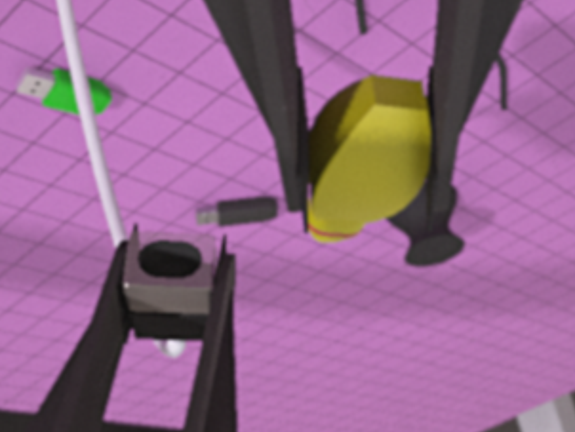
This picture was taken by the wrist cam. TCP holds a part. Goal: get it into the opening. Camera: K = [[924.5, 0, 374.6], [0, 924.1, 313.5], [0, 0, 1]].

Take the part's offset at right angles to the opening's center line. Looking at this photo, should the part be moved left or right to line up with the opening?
It should be moved left.

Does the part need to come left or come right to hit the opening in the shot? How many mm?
Left, 30.4 mm

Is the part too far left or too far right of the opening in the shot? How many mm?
Right, 30.4 mm

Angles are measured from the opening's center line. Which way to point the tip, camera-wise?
Toward the camera.

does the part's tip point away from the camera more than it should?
yes

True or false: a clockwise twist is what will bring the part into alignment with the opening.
True

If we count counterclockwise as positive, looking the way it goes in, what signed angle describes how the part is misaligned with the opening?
6°

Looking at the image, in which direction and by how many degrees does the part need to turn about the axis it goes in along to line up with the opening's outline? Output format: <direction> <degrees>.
clockwise 6

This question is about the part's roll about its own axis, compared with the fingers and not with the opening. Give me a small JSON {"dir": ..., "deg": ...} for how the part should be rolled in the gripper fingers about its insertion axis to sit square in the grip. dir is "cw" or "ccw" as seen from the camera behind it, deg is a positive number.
{"dir": "cw", "deg": 6}

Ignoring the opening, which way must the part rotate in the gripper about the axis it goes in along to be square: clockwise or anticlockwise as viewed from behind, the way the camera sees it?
clockwise

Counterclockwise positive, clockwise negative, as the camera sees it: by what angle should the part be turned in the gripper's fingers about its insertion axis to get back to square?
-6°

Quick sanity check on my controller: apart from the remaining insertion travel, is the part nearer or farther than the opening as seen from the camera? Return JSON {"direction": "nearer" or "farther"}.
{"direction": "nearer"}

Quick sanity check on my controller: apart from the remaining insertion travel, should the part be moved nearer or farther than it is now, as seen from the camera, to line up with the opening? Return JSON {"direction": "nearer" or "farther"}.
{"direction": "farther"}

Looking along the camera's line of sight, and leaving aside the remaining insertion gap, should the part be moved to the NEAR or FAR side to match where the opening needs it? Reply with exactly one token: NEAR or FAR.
FAR

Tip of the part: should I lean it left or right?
Right.

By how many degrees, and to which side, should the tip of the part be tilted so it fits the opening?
11° to the right
